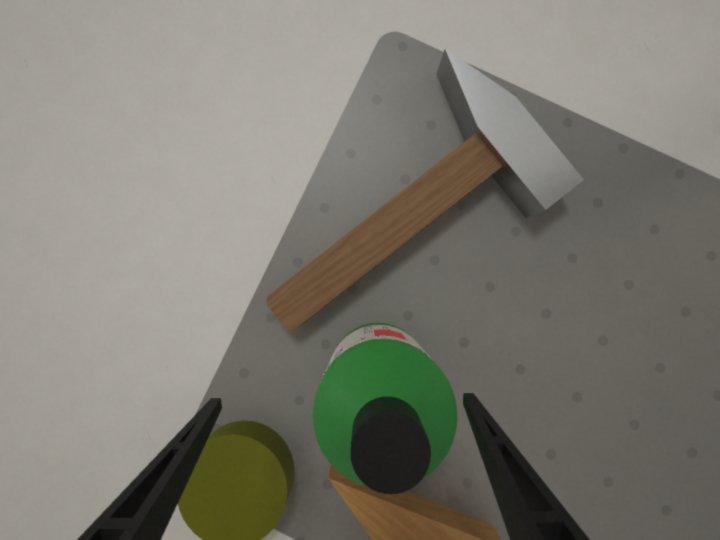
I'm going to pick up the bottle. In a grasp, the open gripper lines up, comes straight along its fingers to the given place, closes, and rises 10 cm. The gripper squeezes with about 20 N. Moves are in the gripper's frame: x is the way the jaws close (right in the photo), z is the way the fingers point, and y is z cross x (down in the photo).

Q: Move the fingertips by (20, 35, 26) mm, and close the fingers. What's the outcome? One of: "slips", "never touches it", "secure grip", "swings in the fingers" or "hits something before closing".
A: secure grip

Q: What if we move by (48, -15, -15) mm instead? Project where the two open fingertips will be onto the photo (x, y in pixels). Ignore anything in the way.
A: (341, 389) and (619, 383)

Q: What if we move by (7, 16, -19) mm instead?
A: (230, 474) and (494, 469)
